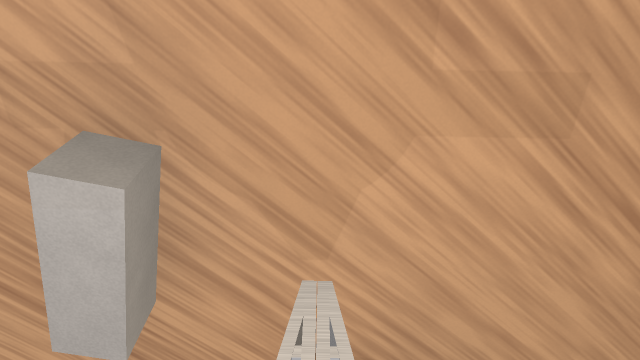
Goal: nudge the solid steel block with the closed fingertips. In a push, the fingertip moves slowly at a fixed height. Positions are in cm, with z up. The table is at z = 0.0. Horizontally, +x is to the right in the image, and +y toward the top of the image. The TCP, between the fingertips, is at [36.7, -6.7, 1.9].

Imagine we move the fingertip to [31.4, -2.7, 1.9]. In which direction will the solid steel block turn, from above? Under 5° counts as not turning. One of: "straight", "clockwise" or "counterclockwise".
counterclockwise

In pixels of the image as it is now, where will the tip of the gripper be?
[88, 177]

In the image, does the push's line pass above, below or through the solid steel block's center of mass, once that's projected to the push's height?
Above it

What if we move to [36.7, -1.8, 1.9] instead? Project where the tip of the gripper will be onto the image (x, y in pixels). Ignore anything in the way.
[315, 141]

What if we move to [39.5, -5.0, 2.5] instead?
[427, 269]

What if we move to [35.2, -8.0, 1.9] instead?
[267, 335]
